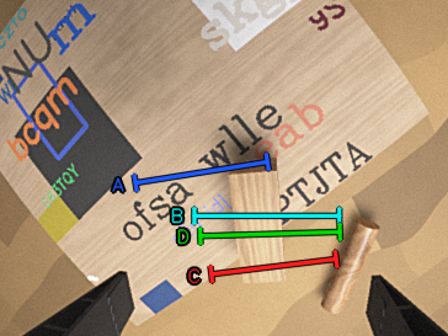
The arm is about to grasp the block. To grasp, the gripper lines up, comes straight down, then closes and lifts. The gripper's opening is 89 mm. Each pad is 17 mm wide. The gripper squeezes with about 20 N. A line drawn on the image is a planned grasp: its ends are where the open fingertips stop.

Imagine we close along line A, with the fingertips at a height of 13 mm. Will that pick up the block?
No
